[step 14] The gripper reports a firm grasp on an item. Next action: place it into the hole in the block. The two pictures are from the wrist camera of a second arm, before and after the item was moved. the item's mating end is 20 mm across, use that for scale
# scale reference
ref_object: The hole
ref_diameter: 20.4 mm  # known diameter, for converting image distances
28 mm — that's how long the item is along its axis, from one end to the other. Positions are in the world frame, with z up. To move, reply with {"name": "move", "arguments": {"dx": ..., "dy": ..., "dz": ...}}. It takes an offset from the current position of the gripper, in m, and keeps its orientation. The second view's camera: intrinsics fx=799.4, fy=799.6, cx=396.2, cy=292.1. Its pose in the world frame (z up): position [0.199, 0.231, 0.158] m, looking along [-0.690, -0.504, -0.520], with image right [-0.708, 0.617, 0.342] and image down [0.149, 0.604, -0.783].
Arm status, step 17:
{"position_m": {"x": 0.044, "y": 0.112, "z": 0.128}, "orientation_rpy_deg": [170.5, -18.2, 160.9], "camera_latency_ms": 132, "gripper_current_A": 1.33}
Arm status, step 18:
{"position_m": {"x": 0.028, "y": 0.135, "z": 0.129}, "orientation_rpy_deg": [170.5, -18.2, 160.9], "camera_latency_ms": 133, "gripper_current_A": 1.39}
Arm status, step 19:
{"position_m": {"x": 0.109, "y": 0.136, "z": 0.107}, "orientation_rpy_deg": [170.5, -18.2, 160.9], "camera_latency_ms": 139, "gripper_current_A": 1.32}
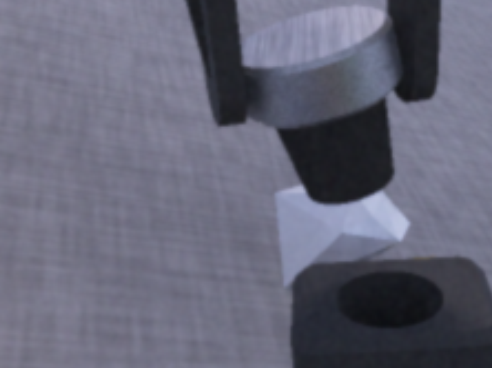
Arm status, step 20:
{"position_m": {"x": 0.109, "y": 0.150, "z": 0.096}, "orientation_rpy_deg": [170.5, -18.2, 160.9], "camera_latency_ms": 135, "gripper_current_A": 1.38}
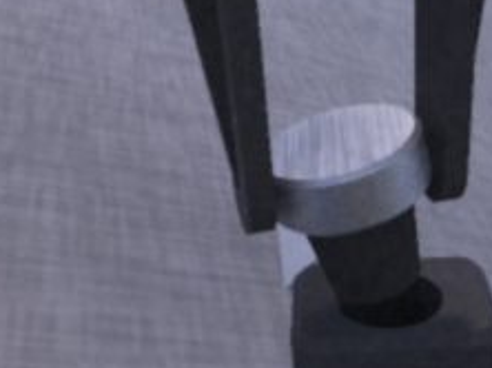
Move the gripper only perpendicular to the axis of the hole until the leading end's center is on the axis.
{"name": "move", "arguments": {"dx": -0.002, "dy": 0.001, "dz": 0.001}}
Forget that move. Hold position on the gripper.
{"name": "move", "arguments": {"dx": 0.000, "dy": 0.000, "dz": 0.000}}
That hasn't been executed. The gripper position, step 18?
{"x": 0.028, "y": 0.135, "z": 0.129}
